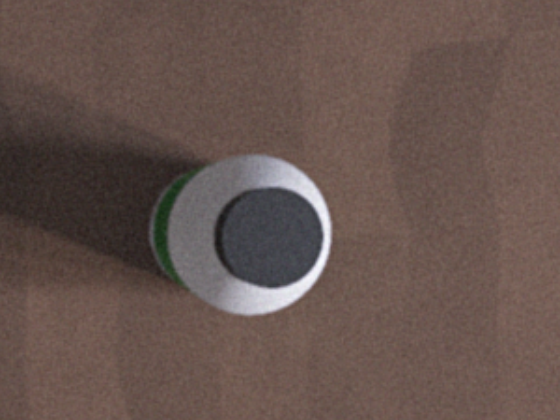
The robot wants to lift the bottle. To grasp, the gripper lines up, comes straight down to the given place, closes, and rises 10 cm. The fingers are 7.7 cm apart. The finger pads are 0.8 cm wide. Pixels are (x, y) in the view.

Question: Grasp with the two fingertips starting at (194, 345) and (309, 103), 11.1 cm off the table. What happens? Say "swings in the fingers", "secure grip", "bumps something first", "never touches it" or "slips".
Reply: secure grip
